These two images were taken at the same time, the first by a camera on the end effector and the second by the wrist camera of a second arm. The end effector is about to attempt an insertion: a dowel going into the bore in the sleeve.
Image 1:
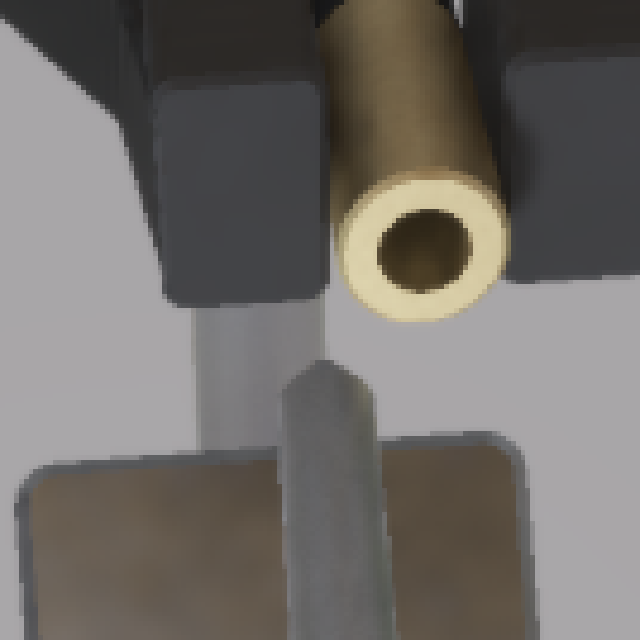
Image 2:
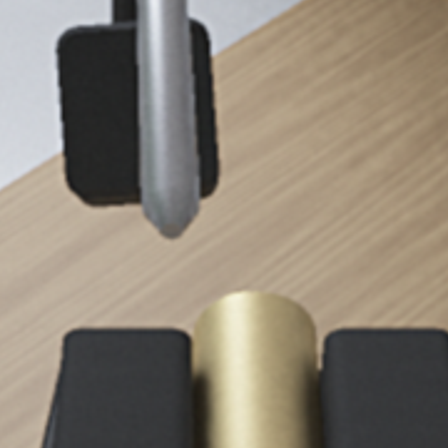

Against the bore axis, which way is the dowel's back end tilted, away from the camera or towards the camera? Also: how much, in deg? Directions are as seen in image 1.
0 degrees
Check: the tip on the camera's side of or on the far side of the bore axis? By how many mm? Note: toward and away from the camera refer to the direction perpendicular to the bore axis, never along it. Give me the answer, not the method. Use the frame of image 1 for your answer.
camera's side, 2 mm
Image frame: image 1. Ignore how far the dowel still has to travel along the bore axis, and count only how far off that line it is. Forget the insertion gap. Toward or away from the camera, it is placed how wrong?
Too much toward the camera
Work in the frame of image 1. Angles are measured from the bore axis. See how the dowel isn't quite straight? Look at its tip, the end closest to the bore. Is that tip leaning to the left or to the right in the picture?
Right
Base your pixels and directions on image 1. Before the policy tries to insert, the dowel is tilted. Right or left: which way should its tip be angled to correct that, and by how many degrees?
Left, 2 degrees
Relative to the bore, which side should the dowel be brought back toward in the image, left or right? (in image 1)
Right
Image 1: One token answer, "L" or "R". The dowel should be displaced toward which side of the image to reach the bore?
R
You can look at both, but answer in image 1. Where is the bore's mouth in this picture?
(424, 251)
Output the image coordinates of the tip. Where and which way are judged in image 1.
(323, 374)
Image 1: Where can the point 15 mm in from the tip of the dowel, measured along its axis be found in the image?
(337, 559)
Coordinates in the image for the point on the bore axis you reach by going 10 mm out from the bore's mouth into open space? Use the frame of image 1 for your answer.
(446, 355)
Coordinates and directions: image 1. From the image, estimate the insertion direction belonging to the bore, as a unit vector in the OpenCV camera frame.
[-0.05, -0.72, 0.69]
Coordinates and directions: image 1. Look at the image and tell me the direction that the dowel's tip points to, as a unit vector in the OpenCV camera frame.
[-0.01, -0.73, 0.68]
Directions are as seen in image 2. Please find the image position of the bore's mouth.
(254, 331)
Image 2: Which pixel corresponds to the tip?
(172, 231)
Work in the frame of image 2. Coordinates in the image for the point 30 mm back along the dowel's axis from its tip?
(163, 15)
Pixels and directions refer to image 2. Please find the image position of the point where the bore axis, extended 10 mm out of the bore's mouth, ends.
(251, 241)
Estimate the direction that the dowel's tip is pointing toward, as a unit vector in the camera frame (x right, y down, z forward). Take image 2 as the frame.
[0.04, 0.73, -0.68]
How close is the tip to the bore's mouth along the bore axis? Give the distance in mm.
12 mm
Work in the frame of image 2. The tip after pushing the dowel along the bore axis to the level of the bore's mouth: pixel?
(169, 336)
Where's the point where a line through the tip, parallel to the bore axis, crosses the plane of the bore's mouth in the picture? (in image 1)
(304, 250)
